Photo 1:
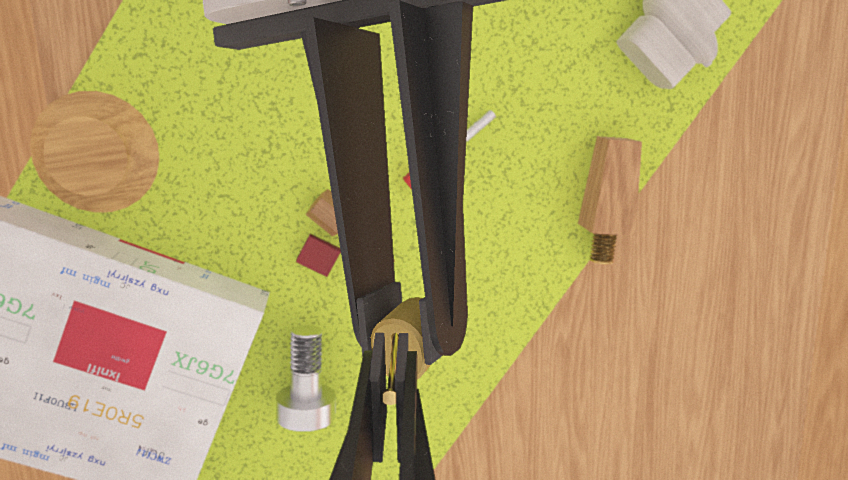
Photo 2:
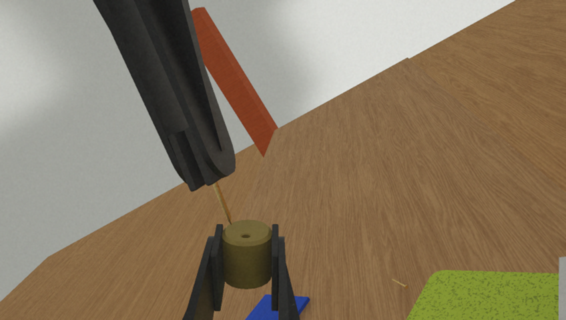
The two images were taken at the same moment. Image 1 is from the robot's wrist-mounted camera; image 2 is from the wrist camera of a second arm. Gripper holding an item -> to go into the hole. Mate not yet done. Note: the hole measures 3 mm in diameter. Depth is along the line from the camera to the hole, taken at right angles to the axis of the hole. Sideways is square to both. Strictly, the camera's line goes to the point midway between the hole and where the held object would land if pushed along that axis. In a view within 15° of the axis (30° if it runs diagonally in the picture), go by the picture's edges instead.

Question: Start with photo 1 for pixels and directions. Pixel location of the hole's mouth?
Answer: (395, 339)

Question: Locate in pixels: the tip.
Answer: (396, 332)

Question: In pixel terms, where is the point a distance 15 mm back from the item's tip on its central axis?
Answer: (393, 367)

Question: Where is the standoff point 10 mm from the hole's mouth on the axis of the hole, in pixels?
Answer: (378, 355)

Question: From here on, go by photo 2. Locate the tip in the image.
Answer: (231, 224)

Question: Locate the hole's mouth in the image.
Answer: (245, 235)

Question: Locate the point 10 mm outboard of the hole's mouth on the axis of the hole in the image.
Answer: (245, 208)

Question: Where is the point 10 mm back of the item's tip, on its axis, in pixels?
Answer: (220, 196)

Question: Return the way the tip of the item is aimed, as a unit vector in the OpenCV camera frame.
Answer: [0.36, 0.93, 0.11]

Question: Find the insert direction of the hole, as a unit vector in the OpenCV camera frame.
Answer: [-0.01, 0.95, 0.30]

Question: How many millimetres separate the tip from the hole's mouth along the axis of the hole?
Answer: 6 mm

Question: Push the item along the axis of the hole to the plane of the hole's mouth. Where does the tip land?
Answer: (232, 242)

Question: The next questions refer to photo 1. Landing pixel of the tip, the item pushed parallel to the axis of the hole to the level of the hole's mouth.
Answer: (406, 323)

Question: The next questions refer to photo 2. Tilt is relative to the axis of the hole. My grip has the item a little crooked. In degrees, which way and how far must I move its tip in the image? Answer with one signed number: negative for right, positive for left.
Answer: 20.1°

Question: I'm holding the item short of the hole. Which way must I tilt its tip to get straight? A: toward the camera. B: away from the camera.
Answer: B

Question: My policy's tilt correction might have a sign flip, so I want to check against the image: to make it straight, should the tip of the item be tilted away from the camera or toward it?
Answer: The tip should be tilted away from the camera.

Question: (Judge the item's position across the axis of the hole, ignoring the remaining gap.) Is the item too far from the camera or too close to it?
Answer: Too close to the camera, by 4 mm.

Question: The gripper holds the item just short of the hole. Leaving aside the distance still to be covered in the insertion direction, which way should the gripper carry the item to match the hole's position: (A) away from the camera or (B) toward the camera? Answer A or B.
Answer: A
